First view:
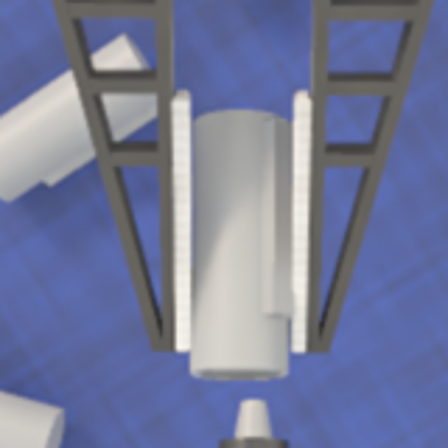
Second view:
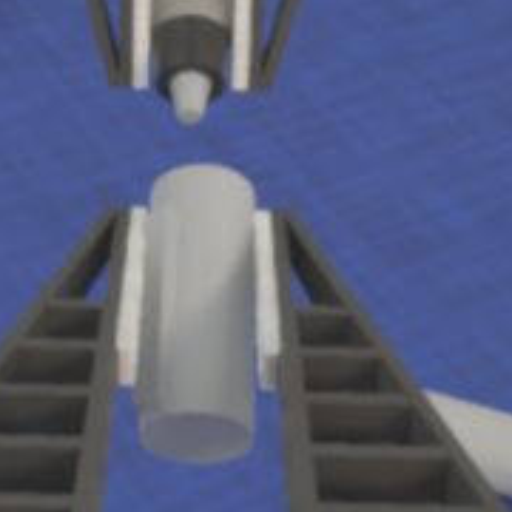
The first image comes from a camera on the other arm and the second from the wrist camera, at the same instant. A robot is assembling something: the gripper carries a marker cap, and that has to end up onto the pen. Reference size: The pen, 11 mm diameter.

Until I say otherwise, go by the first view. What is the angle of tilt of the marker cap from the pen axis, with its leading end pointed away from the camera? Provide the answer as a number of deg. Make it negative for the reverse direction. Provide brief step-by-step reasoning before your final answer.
Leading end at (238, 375)
30 mm back along its center line: (240, 175)
If it were straight, that would be at (239, 177)
The difference has a component of 2.4 px toward the camera
At about 2.01 px/mm, that's 2.4 / 2.01 = 1.2 mm
Its tail end leans asin(1.2 / 30) = 2° that way, so its leading end points away from the camera
Answer: 2

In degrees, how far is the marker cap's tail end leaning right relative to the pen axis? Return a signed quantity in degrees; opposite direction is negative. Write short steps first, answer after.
Leading end at (238, 375)
30 mm back along its center line: (240, 175)
If it were straight, that would be at (239, 177)
The difference has a component of 1.7 px right
At about 6.64 px/mm, that's 1.7 / 6.64 = 0.3 mm
Its tail end leans asin(0.3 / 30) = 1° that way, so its leading end points left
Answer: 1

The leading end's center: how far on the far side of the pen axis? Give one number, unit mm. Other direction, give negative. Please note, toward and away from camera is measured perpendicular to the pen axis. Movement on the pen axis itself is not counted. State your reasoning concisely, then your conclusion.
The first view: leading end at (238, 375), pen at (253, 402)
The second view: leading end at (202, 194), pen at (189, 116)
Let g be the gap along the axis, d the offset away from the first view's camera, and s the offset to the right in the first view
s ≈ -2.1 mm
In the first view it looks 4.0 mm out along the axis: 0.99 g - 0.14 d = 4.0
In the second view it looks 10.9 mm out along the axis: 0.8 g + 0.59 d = 10.9
Solving: g = 5.6 mm, d = 10.9 mm
Answer: 10.9

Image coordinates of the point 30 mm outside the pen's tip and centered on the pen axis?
(253, 192)

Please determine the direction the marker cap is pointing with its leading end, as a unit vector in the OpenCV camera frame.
[-0.01, 1.00, -0.09]

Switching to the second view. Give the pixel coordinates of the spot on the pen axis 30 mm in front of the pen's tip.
(185, 309)

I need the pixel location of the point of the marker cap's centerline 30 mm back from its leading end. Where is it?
(198, 383)

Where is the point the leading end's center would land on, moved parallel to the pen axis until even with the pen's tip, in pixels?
(203, 161)

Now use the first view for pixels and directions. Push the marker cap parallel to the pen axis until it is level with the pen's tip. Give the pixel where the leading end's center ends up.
(238, 412)

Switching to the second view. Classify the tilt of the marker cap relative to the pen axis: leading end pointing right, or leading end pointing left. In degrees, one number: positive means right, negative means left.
0

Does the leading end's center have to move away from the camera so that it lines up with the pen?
no
